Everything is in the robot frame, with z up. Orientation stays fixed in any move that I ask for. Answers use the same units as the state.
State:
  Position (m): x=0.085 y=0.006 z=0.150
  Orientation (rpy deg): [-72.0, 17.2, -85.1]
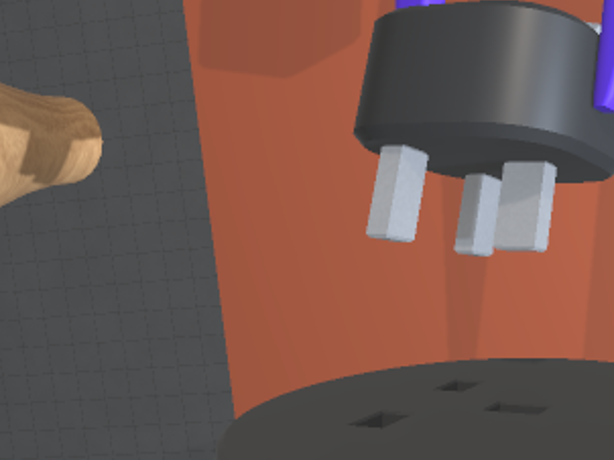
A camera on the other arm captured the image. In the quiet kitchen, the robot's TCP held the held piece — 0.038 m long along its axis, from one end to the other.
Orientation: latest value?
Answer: [-72.0, 17.2, -85.1]

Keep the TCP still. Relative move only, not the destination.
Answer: x=0.000 y=0.000 z=0.000
